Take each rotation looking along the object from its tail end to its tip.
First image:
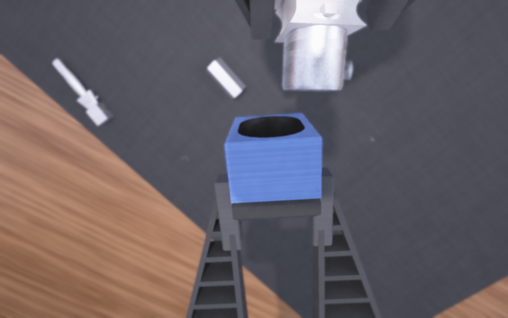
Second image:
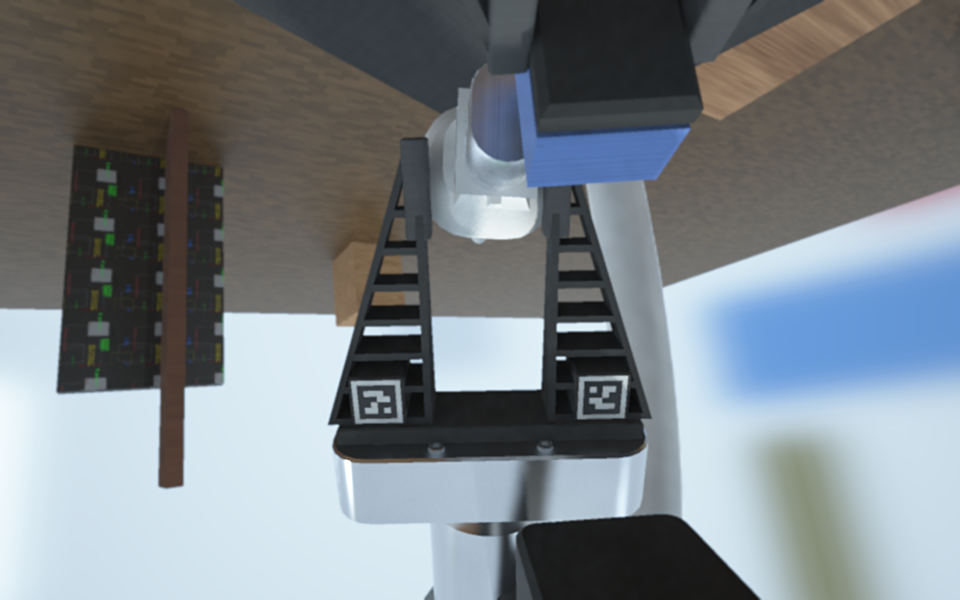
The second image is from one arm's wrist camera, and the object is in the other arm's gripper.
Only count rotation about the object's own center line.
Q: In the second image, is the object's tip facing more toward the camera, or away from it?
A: toward
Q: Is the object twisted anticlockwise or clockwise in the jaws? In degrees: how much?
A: anticlockwise, 3 degrees
